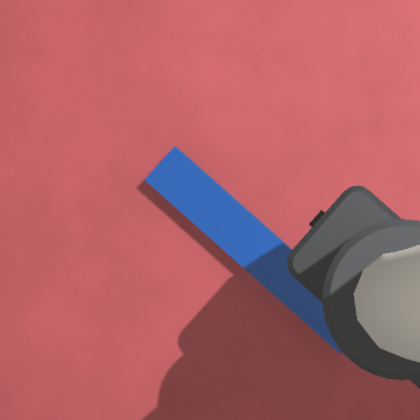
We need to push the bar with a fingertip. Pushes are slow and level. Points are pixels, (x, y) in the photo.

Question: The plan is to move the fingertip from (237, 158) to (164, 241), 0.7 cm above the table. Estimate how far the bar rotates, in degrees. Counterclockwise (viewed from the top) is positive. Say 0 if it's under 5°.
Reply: 36
